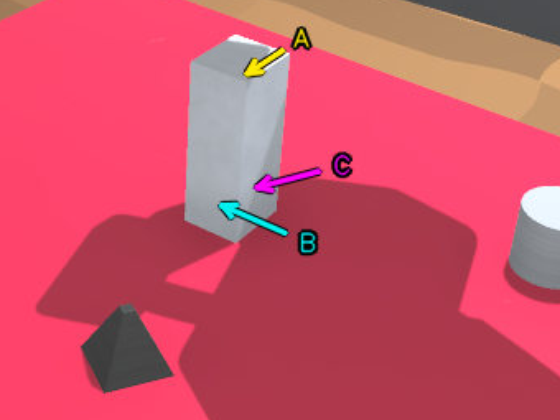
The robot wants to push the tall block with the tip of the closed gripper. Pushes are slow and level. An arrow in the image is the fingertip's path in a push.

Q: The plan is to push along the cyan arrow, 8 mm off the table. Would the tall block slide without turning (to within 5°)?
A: No.
